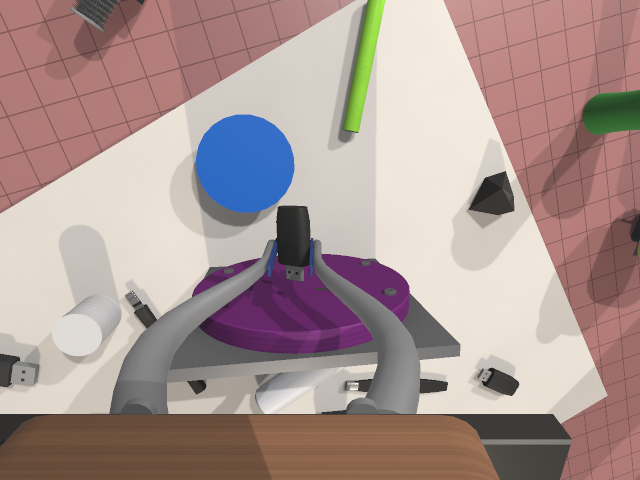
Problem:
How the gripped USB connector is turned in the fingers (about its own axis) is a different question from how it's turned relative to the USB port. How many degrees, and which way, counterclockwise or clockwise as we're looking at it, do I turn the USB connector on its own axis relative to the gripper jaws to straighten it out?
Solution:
30 degrees counterclockwise
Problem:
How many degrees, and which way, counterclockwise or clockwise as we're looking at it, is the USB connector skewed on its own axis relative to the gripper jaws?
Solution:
30 degrees clockwise
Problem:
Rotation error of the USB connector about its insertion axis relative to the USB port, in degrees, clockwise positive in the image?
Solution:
+37
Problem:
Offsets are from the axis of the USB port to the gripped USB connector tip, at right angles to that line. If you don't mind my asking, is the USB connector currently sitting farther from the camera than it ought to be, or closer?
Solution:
closer
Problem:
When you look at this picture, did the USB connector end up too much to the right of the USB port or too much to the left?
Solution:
left
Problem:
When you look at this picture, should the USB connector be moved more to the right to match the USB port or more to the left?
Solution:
right
